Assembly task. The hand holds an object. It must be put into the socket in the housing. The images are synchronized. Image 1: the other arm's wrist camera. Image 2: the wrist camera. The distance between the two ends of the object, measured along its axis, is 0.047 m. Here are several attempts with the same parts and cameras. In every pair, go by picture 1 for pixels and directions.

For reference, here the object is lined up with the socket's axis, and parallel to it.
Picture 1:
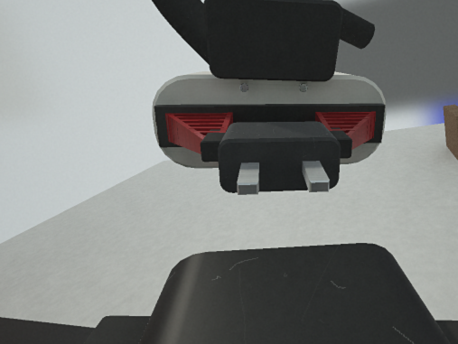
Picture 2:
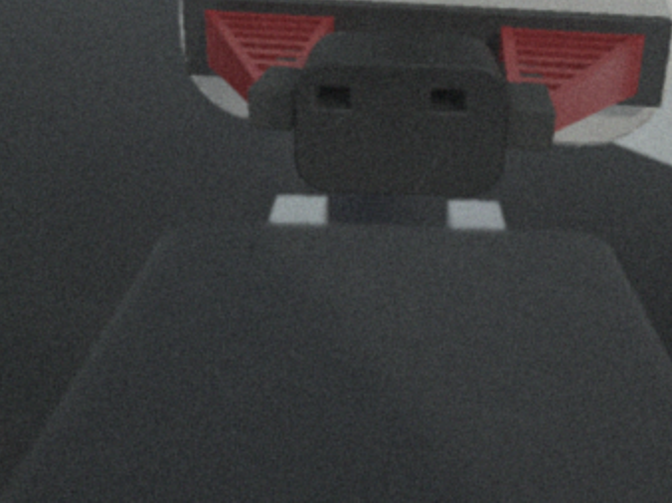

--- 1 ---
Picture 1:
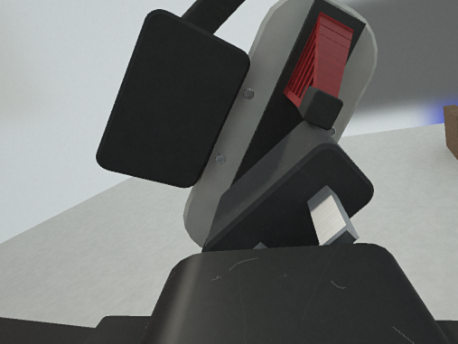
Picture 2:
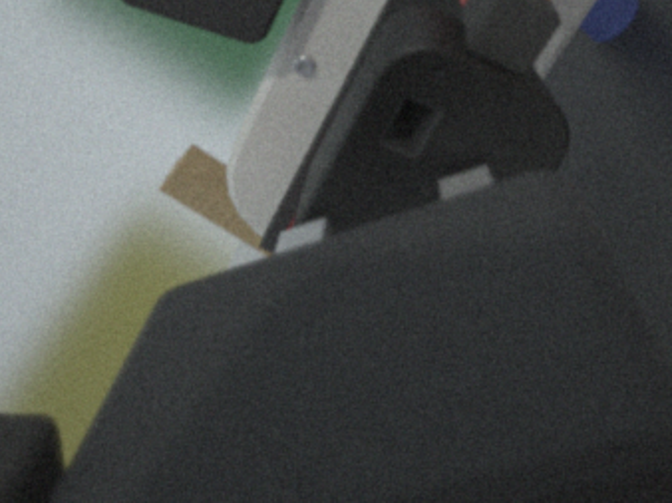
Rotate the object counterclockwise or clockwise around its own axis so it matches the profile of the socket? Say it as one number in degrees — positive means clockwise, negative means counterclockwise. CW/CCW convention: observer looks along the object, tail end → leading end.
-43

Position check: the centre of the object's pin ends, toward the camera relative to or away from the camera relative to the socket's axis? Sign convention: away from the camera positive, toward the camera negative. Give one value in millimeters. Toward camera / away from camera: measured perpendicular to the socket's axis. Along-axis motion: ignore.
2.2

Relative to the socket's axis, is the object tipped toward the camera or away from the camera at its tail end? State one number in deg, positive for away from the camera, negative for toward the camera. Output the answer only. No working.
0
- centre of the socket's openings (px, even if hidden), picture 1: (297, 278)

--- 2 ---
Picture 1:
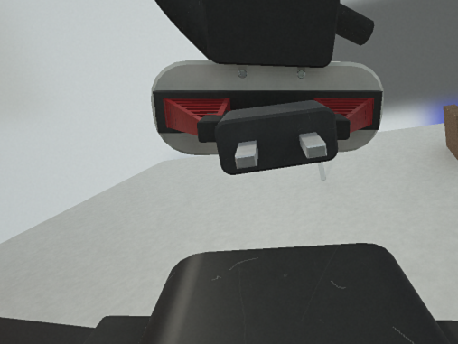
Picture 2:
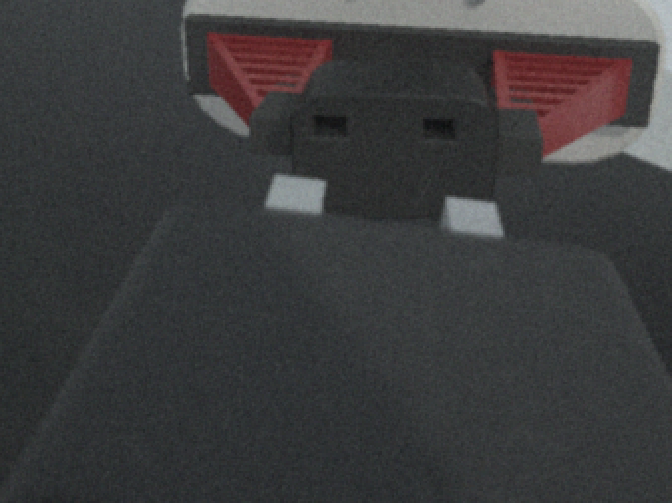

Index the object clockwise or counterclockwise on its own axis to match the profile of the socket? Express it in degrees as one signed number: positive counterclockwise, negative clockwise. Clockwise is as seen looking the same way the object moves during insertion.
7

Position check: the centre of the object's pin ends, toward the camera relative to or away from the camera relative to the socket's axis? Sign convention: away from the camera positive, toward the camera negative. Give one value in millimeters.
-9.0

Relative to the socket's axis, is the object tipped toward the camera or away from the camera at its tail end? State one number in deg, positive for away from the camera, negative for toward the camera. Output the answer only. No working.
2
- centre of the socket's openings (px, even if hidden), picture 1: (297, 278)
